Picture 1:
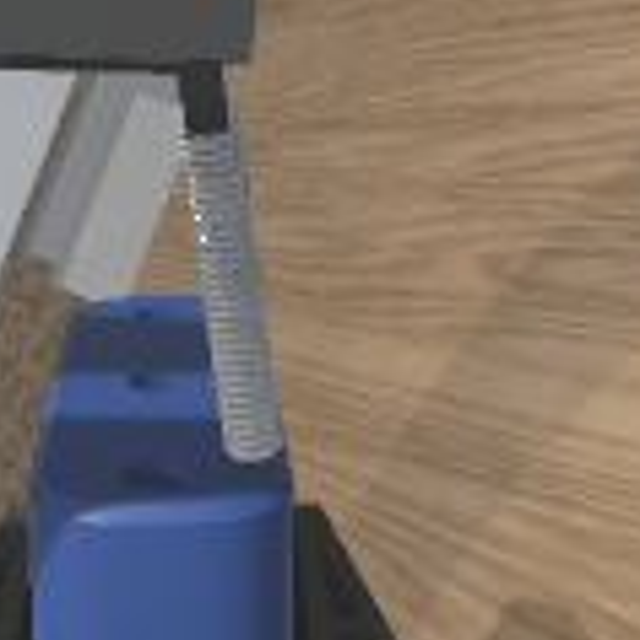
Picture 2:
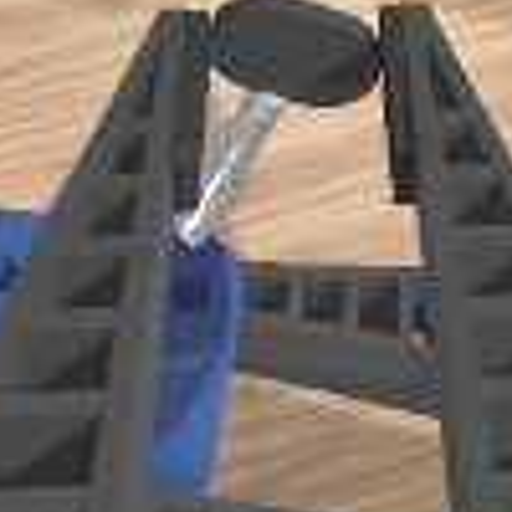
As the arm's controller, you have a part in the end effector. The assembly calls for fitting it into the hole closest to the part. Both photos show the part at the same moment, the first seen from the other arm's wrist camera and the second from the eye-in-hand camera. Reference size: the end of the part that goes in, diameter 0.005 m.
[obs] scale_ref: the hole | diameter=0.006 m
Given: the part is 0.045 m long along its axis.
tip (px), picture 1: (254, 444)
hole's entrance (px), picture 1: (154, 476)
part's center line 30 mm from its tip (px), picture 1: (208, 120)
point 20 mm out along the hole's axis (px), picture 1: (150, 248)
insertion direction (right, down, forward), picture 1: [0.01, 0.95, 0.30]
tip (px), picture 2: (191, 228)
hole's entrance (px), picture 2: (188, 293)
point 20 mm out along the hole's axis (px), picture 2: (203, 181)
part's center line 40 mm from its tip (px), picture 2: (301, 39)
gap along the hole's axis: 2.5 mm
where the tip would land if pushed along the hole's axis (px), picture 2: (189, 241)
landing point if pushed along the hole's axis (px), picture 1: (253, 471)

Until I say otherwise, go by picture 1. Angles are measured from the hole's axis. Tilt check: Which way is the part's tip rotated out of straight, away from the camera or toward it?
The tip is rotated 14° away from the camera.

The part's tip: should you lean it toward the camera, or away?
toward

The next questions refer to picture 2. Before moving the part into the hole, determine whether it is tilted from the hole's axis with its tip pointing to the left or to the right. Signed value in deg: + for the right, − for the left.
-14

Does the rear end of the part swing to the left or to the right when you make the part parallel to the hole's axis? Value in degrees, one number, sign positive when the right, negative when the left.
-14
